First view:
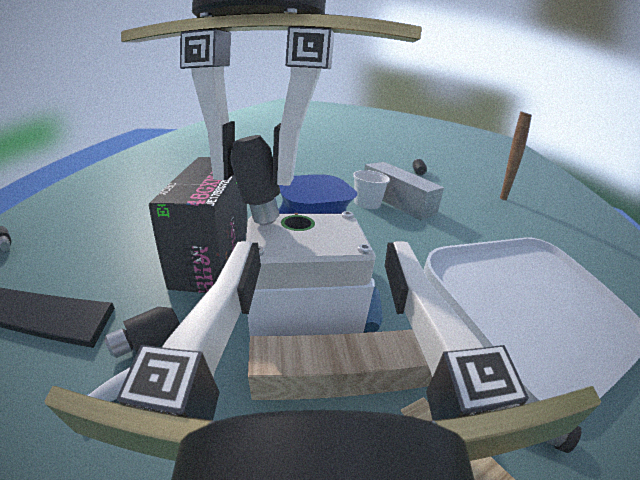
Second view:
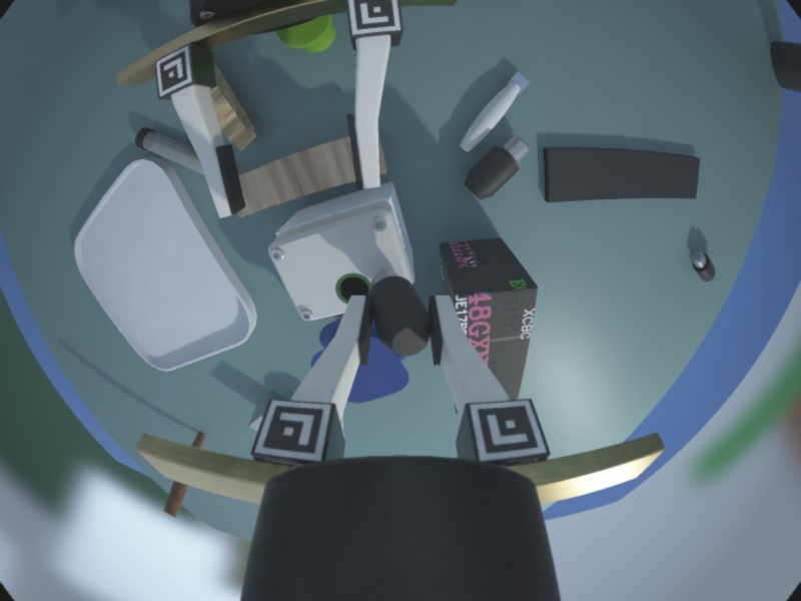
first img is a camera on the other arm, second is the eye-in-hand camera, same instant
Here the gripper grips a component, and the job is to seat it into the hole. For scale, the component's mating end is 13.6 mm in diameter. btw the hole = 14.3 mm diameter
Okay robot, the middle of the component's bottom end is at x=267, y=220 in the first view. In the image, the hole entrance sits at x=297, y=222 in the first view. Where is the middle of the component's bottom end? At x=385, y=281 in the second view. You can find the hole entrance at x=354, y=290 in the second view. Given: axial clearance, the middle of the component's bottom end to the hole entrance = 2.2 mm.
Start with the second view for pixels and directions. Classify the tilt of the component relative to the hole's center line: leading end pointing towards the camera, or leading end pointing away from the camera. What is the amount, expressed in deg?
2.9° away

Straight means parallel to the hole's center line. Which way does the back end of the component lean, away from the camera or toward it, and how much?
Toward the camera, 2.9 degrees.

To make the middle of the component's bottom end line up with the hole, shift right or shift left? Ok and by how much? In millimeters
13 mm left

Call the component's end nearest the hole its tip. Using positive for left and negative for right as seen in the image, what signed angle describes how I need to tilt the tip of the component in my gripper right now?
-13.5°

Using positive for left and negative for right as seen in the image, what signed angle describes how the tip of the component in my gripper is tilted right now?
13.5°

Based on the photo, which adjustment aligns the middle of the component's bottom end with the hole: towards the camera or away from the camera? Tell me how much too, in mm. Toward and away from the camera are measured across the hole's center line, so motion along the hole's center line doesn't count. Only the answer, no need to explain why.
9 mm away

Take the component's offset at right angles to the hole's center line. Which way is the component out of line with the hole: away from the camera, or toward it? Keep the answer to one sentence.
It is out of line toward the camera.
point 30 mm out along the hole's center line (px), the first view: x=300, y=167
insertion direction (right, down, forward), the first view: [-0.08, 0.85, 0.53]
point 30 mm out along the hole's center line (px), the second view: x=344, y=329
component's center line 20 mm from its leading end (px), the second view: x=395, y=304
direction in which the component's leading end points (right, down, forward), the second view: [-0.24, -0.53, 0.82]
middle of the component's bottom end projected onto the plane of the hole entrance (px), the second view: x=385, y=278
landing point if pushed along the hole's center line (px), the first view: x=267, y=224
